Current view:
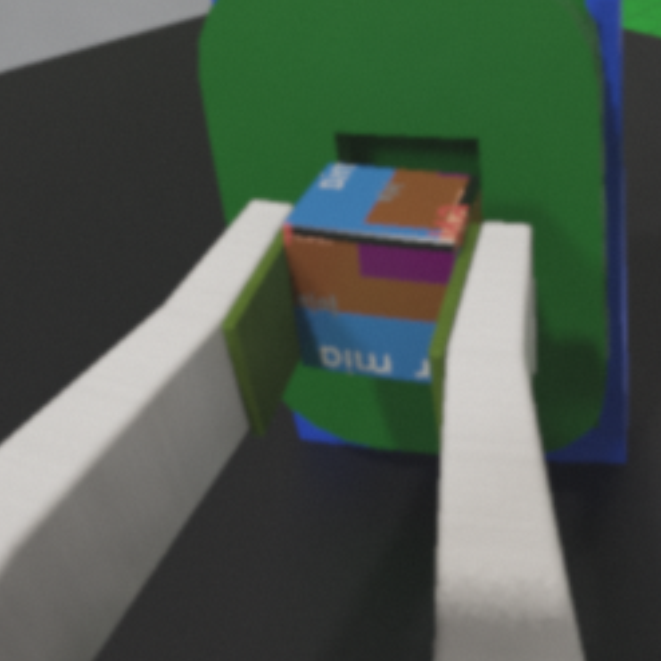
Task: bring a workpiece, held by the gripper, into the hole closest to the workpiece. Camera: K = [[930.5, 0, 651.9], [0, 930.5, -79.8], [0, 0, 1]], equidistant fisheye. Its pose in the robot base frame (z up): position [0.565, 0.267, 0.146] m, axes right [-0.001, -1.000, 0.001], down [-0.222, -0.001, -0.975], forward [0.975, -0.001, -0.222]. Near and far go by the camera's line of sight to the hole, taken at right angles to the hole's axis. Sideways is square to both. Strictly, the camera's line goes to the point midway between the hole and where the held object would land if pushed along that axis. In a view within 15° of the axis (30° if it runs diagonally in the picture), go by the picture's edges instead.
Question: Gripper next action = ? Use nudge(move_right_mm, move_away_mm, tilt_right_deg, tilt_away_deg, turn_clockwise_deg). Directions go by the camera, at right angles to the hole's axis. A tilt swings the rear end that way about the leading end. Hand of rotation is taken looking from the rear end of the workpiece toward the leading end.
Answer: nudge(-1.9, 1.1, 2, 4, -2)
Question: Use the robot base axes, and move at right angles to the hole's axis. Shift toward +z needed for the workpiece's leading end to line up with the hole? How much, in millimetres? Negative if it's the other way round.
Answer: -0.2
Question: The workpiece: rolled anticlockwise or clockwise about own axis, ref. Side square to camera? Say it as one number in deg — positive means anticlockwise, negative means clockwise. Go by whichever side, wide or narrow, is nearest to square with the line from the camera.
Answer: 27
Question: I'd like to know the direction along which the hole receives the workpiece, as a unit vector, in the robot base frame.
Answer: [1.00, 0.00, 0.00]
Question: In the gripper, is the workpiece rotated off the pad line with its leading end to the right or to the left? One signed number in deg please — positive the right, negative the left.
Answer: 0
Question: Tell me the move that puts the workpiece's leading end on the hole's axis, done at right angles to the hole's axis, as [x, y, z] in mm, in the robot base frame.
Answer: [0.0, 2.2, -0.2]
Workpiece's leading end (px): (408, 238)
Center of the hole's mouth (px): (412, 201)
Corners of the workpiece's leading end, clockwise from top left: (330, 163), (481, 175), (486, 308), (343, 294)
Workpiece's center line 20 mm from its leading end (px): (372, 308)
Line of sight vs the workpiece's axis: 32°
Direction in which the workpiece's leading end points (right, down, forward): [0.00, -0.15, 0.99]
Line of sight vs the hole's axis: 33°
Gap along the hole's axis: 11.5 mm
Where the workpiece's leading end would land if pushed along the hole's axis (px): (425, 200)
